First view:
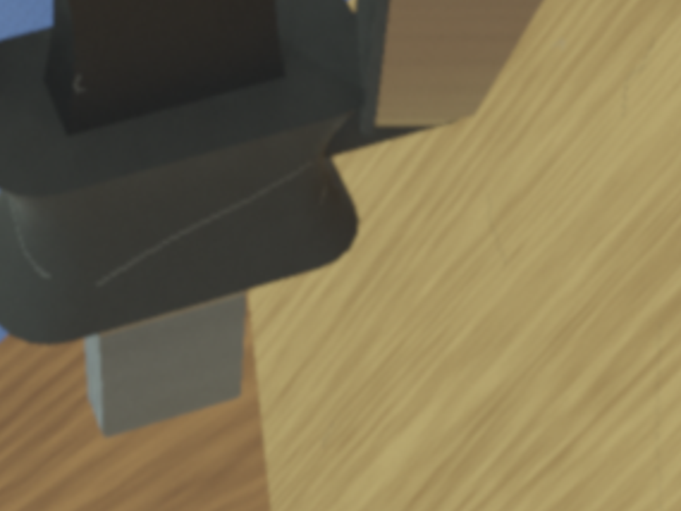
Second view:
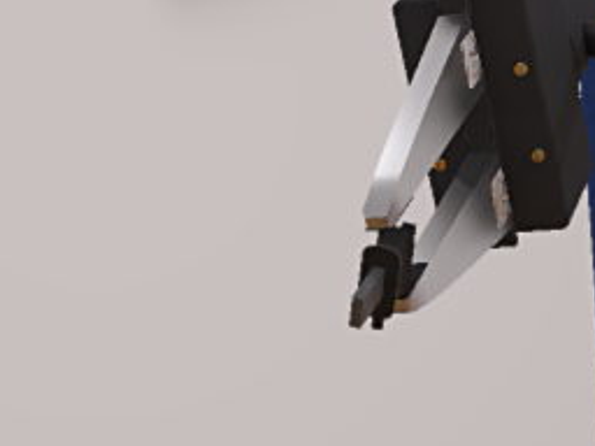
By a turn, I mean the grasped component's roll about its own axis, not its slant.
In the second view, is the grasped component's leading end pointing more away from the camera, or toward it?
Toward
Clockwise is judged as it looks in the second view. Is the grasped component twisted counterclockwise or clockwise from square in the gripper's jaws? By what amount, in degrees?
19 degrees clockwise
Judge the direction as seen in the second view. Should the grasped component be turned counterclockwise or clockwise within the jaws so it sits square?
Counterclockwise
